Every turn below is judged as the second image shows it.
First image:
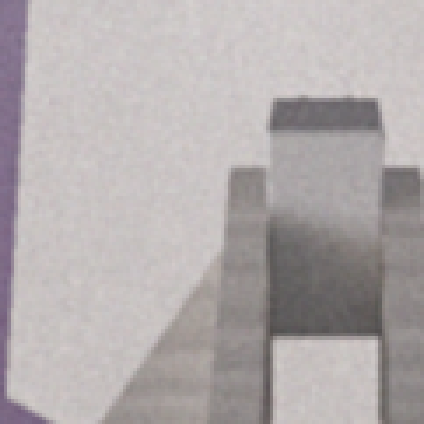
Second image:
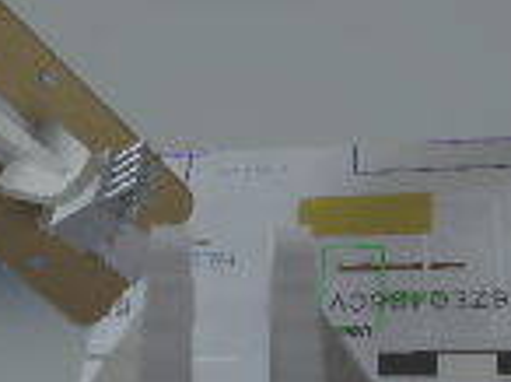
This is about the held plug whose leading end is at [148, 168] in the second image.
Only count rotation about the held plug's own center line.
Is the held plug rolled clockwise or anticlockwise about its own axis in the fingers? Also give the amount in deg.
0°

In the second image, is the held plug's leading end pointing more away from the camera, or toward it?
Toward
